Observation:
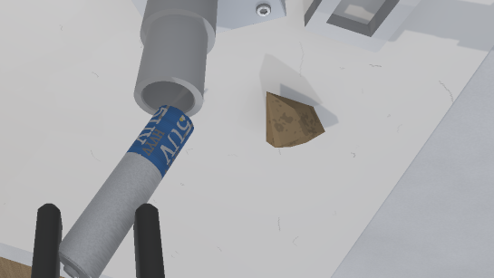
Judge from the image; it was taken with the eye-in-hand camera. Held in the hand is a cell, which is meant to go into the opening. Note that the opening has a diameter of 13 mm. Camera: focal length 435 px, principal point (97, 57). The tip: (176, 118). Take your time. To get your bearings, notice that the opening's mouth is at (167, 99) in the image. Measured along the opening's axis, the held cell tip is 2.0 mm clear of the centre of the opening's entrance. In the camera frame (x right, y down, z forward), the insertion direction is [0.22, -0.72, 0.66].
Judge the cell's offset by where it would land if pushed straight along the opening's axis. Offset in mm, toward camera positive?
-5 mm

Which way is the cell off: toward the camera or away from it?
Away from the camera, 5 mm.

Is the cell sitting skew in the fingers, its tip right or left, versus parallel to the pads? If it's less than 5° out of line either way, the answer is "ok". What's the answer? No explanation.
right

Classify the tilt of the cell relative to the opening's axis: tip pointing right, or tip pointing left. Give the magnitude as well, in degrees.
right, 22.6°

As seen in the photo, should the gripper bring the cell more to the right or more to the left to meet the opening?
It should bring it more to the left.

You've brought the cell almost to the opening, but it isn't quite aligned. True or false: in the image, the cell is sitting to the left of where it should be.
False

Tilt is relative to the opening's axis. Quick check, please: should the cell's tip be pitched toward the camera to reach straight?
No

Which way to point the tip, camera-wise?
Away from the camera.
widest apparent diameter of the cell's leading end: 40 px
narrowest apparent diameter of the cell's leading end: 20 px
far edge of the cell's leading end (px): (174, 129)
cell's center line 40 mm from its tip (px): (84, 252)
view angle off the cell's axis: 59.1°
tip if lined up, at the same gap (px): (166, 105)
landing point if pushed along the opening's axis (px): (176, 112)
